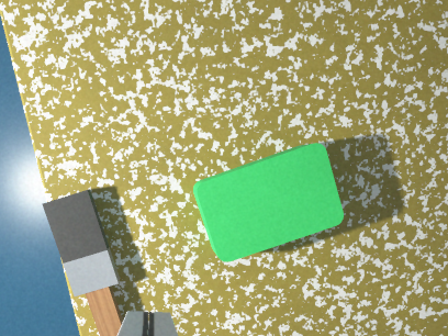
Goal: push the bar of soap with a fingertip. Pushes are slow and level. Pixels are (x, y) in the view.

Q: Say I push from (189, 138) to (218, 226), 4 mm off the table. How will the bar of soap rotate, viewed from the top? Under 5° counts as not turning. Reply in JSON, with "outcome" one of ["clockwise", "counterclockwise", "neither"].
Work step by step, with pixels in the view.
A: In the view, it goes mostly down.
The center of mass is at (265, 202).
The push's line passes left of the center of mass.
Pushing down, left of the center of mass, turns it counterclockwise.
Answer: {"outcome": "counterclockwise"}
